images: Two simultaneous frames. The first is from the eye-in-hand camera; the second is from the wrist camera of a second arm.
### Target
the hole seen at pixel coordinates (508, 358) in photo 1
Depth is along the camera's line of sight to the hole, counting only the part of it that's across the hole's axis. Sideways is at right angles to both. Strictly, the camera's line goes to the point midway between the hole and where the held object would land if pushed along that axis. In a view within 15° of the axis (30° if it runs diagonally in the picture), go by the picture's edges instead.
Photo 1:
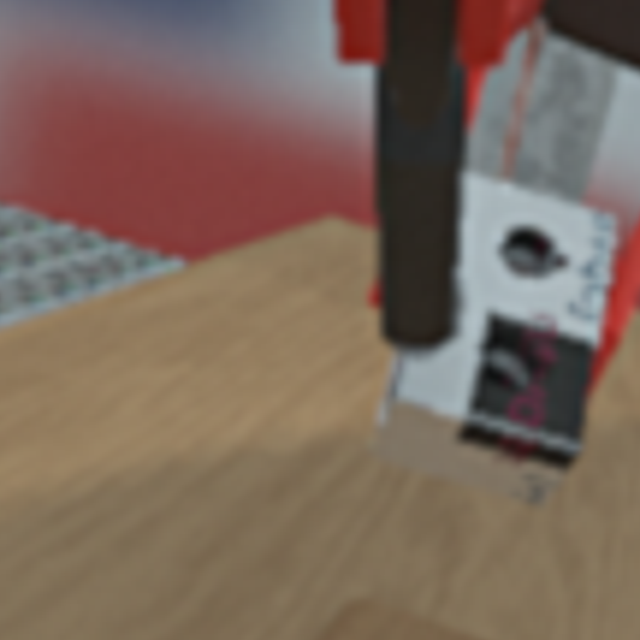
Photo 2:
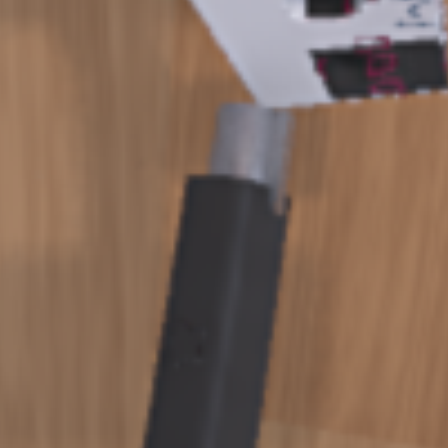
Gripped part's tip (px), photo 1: (418, 331)
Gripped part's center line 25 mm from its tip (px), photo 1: (419, 234)
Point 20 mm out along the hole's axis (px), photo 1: (550, 279)
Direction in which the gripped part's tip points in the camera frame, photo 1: [-0.01, 0.55, 0.84]
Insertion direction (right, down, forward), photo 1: [-0.21, 0.59, 0.78]
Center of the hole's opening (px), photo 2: (350, 68)
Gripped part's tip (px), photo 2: (251, 111)
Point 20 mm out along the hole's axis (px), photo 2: (357, 229)
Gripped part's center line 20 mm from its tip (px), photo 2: (227, 274)
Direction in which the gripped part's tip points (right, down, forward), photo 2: [0.13, -0.96, 0.25]
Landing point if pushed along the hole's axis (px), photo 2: (251, 85)
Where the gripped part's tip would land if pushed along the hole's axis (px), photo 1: (412, 344)
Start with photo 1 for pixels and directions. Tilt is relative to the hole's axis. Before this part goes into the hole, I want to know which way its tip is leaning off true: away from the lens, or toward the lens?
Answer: Away from the lens
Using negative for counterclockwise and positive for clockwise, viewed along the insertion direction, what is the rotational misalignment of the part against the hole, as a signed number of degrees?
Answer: -12°
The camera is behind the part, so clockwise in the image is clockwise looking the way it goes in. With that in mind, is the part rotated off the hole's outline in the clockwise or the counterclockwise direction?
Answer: It's rotated off in the counterclockwise direction.
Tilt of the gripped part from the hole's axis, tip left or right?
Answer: Right
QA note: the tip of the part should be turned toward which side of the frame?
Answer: Left
